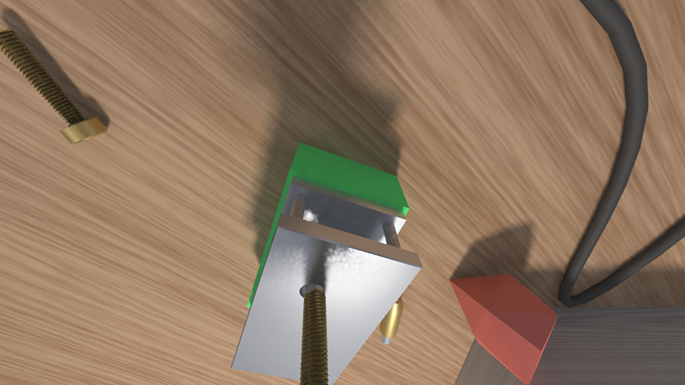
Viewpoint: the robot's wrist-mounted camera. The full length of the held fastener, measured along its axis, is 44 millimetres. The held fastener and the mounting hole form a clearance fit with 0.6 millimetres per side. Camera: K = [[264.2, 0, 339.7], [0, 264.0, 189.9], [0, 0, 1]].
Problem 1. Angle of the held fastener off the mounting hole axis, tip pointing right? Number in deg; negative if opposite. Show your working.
Tip at (314, 295)
20 mm back along its center line: (314, 354)
If it were straight, that would be at (309, 353)
The difference has a component of 5.4 px right
At about 3.41 px/mm, that's 5.4 / 3.41 = 1.6 mm
Its back end leans asin(1.6 / 20) = 5° that way, so its tip points left
Final answer: -5
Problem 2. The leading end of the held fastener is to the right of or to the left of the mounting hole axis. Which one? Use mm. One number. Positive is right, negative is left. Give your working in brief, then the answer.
Tip at (314, 295), mounting hole at (312, 292)
Gap along the axis ≈ 0.4 mm
Pushed straight in, it lands at (314, 294)
Its miss has a component of 3.0 px right
Scale that way ≈ 2.8 px/mm
Offset = 3.0 / 2.8 = 1.1 mm
Final answer: 1.1
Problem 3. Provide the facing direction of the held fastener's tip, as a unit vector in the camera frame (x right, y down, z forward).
[-0.07, -0.54, 0.84]
